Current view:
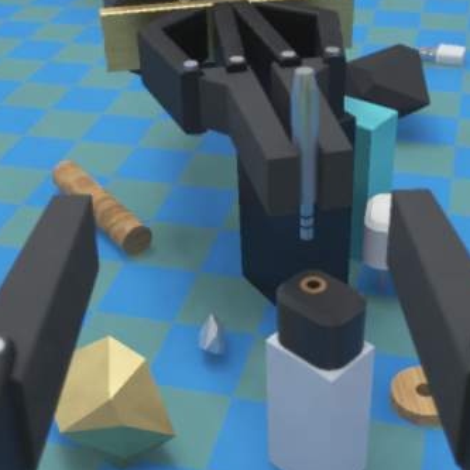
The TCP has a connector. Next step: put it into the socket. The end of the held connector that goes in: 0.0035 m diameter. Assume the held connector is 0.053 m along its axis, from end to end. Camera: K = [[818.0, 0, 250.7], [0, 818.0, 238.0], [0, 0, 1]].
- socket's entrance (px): (313, 284)
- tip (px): (306, 237)
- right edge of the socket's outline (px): (320, 284)
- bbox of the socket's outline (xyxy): [306, 280, 320, 289]
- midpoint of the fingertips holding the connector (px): (310, 183)
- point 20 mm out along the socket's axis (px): (314, 228)
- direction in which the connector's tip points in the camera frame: [0.05, 0.82, 0.58]
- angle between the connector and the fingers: 90°
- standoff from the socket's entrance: 1.20 cm
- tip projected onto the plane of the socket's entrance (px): (306, 270)

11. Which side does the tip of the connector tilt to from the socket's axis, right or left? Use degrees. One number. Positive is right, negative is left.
1

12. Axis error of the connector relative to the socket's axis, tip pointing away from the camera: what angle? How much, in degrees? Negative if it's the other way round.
0

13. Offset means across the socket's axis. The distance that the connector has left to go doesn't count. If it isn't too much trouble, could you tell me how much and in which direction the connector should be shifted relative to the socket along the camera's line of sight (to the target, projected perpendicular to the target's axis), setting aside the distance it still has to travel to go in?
6.9 mm toward the camera

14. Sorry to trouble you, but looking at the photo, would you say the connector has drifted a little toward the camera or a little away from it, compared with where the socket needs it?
away
